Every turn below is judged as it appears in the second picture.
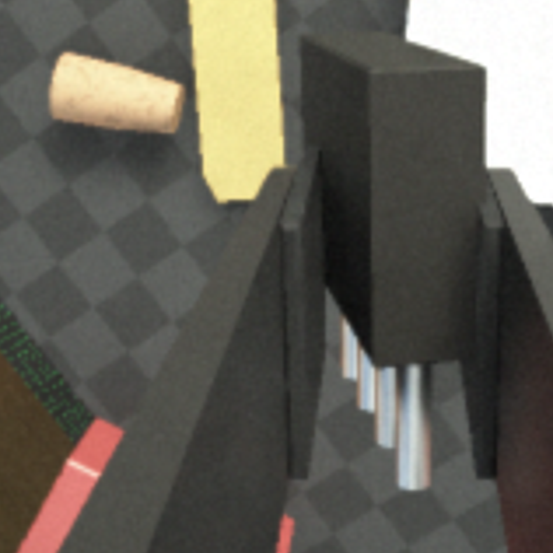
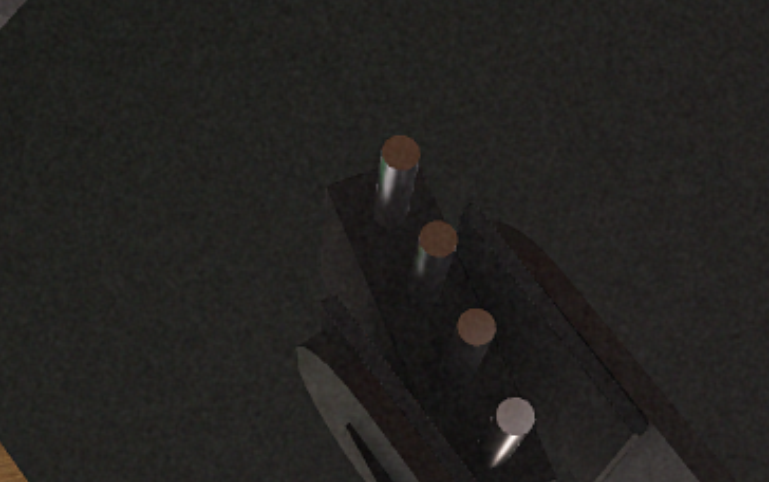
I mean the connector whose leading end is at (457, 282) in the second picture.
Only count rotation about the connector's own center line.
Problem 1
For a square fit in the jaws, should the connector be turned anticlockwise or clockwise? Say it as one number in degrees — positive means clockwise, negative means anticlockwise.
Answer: -14
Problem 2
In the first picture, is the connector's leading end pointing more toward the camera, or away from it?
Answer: away
